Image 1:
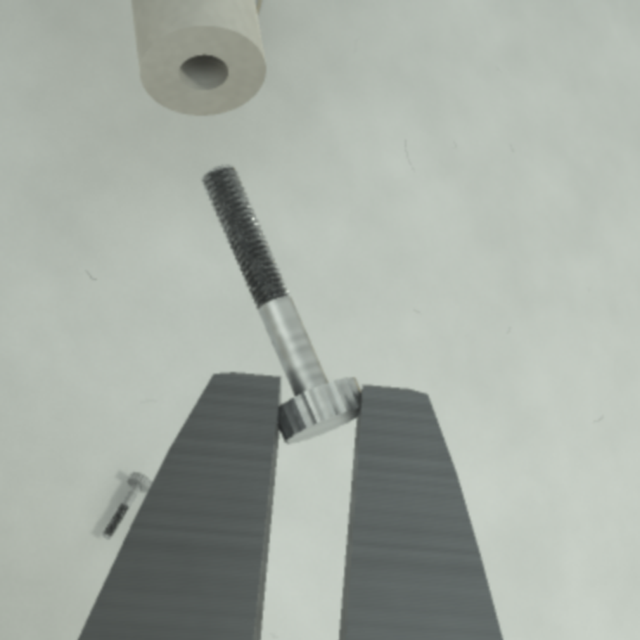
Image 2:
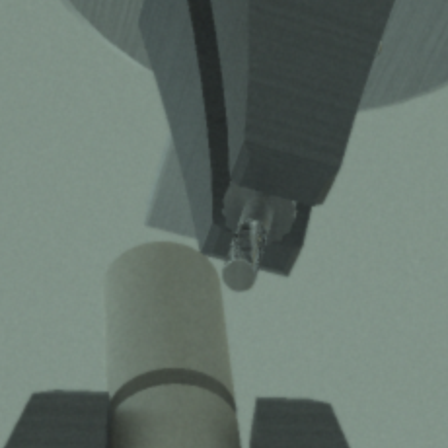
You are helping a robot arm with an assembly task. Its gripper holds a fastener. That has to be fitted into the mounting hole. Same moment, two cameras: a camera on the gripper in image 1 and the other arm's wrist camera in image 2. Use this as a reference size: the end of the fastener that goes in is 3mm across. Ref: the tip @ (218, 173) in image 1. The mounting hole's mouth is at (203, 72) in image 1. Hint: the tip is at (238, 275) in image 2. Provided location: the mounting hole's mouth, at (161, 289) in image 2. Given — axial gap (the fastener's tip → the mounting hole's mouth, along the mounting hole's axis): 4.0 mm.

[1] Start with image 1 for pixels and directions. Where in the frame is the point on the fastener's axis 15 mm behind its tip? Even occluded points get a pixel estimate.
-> (291, 343)
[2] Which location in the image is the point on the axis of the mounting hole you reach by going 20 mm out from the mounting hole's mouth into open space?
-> (236, 296)
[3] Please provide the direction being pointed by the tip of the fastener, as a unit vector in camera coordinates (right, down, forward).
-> [-0.40, -0.92, 0.05]
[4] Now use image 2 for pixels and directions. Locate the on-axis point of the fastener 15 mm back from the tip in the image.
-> (254, 224)
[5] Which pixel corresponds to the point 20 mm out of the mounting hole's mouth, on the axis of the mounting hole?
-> (150, 150)
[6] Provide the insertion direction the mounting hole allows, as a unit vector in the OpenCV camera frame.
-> [0.13, 0.74, -0.66]
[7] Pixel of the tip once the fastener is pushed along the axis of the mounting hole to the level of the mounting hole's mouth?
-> (243, 306)
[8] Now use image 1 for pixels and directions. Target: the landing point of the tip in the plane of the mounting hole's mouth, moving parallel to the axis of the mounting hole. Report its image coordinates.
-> (212, 133)
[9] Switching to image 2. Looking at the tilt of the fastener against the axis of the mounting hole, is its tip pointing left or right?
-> Left
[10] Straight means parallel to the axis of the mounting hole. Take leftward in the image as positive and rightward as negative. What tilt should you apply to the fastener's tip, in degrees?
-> -9°
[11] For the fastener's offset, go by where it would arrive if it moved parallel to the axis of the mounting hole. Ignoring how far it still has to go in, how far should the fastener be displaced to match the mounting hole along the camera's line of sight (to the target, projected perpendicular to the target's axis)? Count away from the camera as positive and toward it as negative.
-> -3 mm
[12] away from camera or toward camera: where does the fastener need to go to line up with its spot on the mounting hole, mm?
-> toward camera, 3 mm
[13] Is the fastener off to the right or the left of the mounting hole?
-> It's off to the right.
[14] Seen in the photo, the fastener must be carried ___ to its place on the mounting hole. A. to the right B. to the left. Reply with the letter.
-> B
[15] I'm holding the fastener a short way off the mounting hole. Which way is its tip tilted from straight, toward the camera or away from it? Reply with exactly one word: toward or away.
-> toward
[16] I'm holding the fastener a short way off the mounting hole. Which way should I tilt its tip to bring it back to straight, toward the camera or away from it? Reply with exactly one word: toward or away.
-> away
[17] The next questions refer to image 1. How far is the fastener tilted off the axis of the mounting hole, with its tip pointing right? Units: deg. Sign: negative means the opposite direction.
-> -15
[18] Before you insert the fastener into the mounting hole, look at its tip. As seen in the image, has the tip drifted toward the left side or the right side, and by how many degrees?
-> The left side, 15 degrees
